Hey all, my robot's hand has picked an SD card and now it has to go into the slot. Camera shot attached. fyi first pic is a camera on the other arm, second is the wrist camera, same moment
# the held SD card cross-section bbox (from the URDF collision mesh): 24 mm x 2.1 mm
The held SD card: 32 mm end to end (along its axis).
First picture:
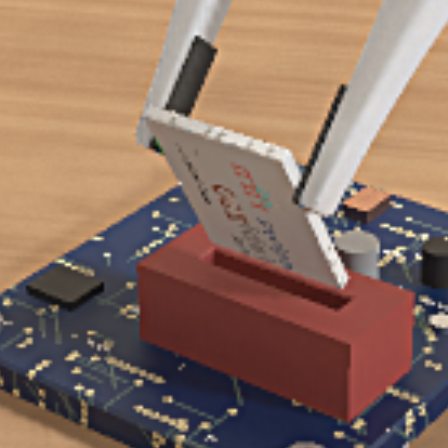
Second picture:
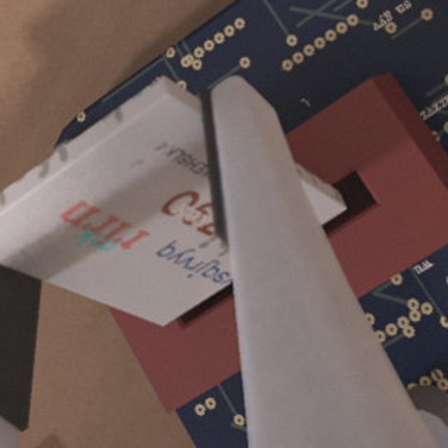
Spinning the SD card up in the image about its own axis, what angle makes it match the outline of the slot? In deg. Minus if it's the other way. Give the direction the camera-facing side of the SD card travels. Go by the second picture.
0.0

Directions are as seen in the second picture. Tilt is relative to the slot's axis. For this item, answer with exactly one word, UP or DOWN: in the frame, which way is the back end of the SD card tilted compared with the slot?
UP

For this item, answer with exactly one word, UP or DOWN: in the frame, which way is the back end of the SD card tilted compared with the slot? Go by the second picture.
UP

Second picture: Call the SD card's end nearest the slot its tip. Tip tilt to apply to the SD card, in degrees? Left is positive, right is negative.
+16.1°

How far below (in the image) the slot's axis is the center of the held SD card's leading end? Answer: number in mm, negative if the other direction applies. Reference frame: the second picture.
0.5
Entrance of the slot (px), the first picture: (273, 277)
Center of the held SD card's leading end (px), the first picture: (279, 261)
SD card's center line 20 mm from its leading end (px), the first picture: (240, 183)
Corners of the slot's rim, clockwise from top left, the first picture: (199, 258), (214, 248), (351, 298), (337, 309)
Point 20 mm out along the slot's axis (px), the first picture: (274, 161)
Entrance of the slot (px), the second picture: (266, 249)
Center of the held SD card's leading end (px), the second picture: (249, 260)
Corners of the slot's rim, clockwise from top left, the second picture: (164, 293), (354, 170), (376, 203), (183, 325)
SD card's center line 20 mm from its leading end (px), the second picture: (138, 204)
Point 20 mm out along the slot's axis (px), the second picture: (208, 294)
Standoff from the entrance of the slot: 3.4 mm
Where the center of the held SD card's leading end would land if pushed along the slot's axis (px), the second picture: (258, 253)
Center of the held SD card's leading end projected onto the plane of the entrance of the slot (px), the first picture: (279, 280)

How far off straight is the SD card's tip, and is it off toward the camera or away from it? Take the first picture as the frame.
24.8°, away from the camera

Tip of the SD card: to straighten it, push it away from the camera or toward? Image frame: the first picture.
Toward
